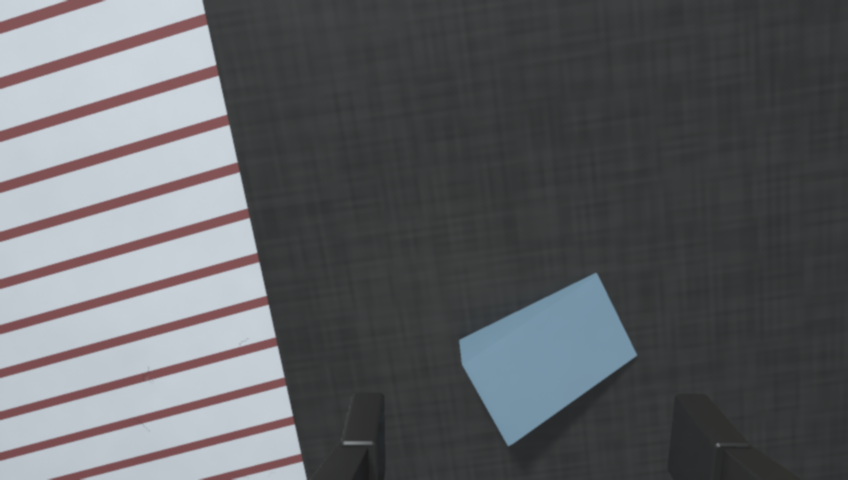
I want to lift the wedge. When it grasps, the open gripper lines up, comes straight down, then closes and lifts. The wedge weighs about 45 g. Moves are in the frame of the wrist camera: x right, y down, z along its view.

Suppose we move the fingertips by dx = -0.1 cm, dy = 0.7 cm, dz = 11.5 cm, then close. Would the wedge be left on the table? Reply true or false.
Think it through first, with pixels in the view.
Open fingertips: (398, 370) and (568, 371)
Their height above the table: 1.7 cm
Way in: clear.
The fingers overlap it by 1.0 cm from their tips.
They meet a corner or a slope.
That's too steep for friction to hold.
Answer: true

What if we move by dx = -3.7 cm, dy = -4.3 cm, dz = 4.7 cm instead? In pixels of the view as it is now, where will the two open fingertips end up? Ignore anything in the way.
(288, 268) and (511, 268)

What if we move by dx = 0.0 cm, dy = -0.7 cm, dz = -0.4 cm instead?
(384, 409) and (676, 410)

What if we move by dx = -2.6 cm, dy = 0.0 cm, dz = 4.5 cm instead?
(318, 391) and (543, 392)

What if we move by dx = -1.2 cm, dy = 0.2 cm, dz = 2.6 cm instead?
(351, 413) and (598, 414)

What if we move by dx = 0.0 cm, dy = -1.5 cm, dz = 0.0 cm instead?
(385, 376) and (670, 377)

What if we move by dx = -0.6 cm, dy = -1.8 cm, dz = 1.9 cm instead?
(370, 351) and (626, 352)

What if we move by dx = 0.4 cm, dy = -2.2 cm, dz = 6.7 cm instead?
(406, 319) and (611, 320)

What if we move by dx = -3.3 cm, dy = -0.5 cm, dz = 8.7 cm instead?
(318, 354) and (507, 355)
